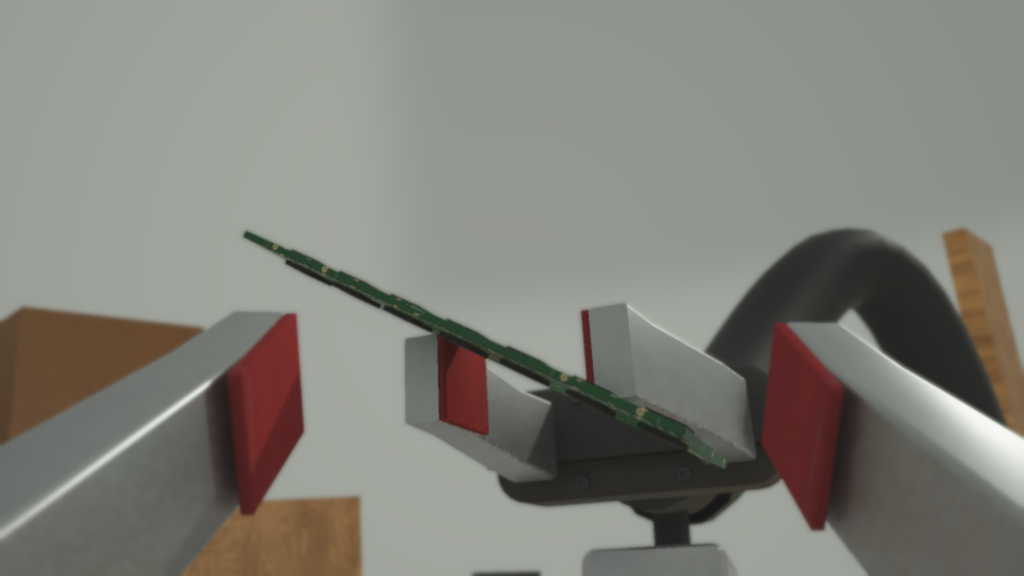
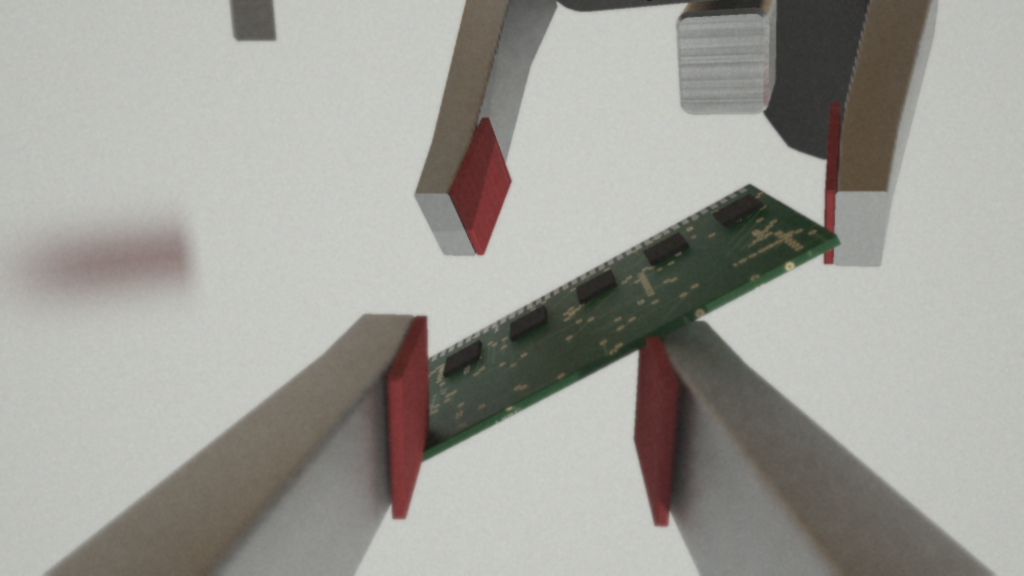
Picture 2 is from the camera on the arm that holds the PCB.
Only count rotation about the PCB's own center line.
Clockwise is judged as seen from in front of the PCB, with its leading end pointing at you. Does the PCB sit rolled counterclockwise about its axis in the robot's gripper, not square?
No
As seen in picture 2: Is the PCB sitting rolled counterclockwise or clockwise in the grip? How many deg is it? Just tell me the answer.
Counterclockwise, 31°
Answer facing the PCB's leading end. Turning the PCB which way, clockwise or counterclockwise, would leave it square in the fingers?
Counterclockwise
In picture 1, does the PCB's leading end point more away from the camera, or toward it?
Toward
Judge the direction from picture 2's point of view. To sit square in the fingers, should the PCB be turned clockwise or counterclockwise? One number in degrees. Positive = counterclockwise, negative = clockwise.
-31
